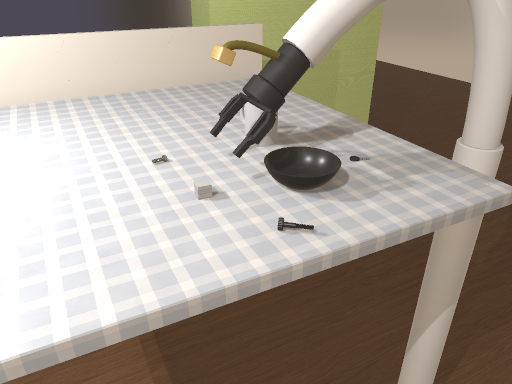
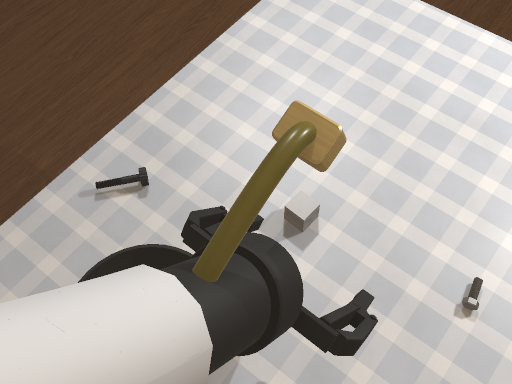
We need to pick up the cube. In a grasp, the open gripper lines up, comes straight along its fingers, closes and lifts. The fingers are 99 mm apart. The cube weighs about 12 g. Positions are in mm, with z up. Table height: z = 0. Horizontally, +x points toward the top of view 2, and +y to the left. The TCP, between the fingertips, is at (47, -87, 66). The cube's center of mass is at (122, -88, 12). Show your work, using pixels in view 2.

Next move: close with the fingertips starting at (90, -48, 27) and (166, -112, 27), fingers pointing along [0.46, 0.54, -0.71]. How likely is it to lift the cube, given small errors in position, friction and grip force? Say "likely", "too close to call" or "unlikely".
Open fingertips: (261, 233) and (325, 164)
Their height above the table: 27 mm
Way in: clear.
The fingers overlap it by 1 mm from their tips.
They meet a corner or a slope.
That's too steep for friction to hold.
Answer: unlikely
